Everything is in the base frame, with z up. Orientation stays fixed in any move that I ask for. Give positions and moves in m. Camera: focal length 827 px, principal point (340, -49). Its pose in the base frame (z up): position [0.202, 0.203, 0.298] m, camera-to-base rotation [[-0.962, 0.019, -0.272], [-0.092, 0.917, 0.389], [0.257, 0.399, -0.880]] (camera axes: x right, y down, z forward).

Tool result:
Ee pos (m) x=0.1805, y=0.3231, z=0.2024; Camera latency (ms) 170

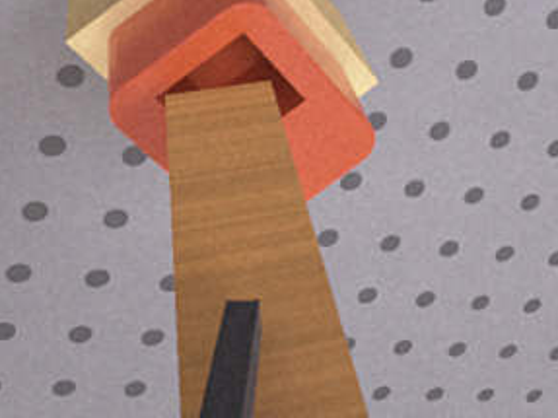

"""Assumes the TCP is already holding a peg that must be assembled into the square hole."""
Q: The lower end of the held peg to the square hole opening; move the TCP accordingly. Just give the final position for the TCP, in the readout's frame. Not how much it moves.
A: x=0.1766, y=0.3205, z=0.1914
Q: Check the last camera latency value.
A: 170 ms
